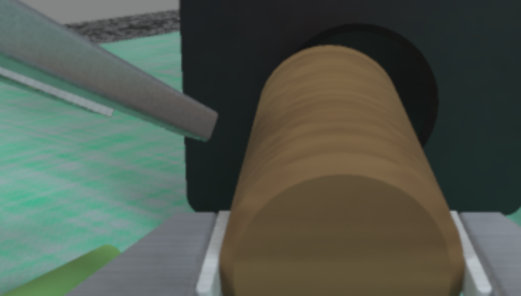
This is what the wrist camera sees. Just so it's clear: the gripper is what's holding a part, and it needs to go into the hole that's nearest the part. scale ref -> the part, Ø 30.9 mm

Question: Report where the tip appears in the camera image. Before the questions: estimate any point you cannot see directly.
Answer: (328, 113)
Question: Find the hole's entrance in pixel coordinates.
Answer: (357, 104)
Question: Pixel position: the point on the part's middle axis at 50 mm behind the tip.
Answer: (335, 188)
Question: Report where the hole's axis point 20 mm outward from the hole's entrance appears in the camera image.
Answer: (362, 126)
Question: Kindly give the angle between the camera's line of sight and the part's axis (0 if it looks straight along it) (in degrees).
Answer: 14 degrees
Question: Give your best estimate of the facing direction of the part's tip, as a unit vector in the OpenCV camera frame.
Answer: [0.00, -0.24, 0.97]
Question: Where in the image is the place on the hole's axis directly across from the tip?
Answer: (358, 110)
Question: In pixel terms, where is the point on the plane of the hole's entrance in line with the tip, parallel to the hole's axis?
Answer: (328, 106)
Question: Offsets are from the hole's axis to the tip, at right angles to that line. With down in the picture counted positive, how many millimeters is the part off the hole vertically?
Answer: 0.6 mm
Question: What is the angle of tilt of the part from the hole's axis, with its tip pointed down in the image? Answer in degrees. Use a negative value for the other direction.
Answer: 0
